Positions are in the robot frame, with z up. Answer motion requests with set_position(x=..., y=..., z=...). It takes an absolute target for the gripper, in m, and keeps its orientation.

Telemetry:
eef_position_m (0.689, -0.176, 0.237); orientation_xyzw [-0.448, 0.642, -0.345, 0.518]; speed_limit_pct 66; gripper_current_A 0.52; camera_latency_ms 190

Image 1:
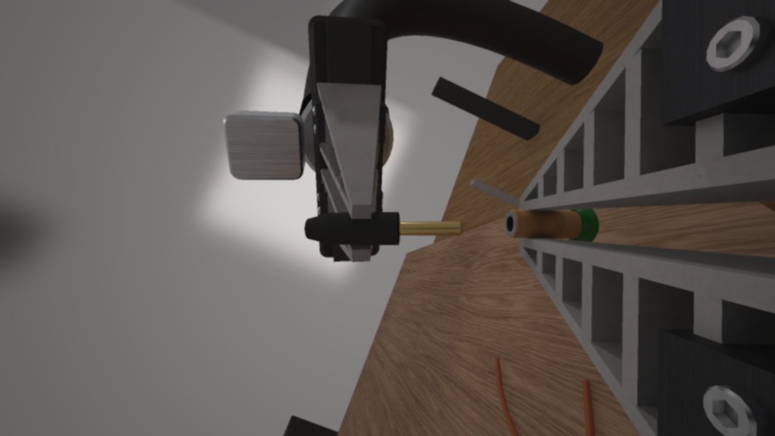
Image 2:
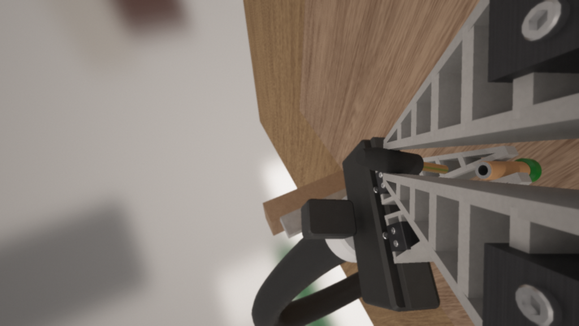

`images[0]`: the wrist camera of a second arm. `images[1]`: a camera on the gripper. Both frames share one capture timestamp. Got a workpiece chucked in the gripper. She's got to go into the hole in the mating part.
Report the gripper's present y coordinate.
-0.176 m
